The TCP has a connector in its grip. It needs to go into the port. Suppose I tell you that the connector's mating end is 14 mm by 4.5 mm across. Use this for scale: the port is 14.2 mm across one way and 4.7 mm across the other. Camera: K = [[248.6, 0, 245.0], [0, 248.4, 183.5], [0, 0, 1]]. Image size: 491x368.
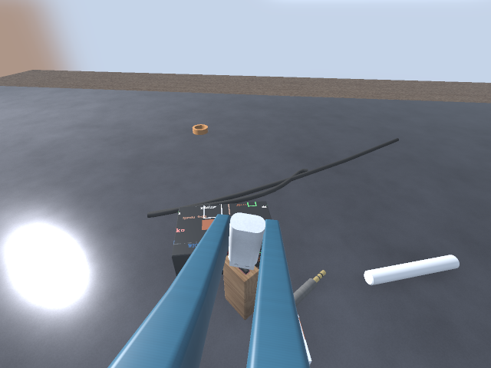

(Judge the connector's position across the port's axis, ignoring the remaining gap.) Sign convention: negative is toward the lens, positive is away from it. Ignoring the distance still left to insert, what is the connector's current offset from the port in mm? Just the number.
-2
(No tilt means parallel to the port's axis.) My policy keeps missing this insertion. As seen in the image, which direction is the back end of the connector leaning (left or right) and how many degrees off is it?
Right, 3 degrees
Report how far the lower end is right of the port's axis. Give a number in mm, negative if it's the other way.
1
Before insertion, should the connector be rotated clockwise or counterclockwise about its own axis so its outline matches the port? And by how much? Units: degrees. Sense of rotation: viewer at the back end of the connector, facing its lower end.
Clockwise, 39°
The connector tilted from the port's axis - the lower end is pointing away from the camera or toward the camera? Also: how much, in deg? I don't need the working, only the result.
Away, 14°
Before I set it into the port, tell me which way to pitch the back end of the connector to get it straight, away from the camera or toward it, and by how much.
Away from the camera by 14°
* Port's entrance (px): (240, 264)
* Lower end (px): (242, 264)
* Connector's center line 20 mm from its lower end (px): (244, 248)
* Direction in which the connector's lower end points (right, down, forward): [-0.07, 0.66, 0.75]
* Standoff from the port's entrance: 3 mm
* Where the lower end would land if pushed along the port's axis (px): (242, 267)
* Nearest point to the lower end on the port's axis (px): (240, 261)
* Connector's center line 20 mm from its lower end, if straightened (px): (241, 240)
